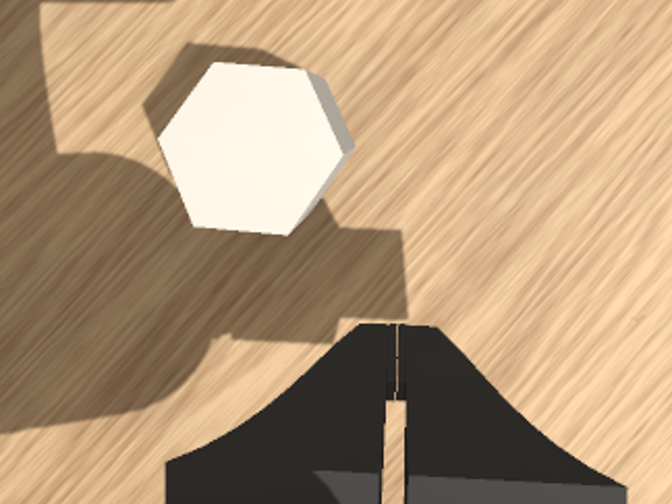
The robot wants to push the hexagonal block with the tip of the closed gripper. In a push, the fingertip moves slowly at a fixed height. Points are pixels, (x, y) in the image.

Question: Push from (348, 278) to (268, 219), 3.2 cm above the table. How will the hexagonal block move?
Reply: It slides, and turns clockwise by about 10° (seen from above).
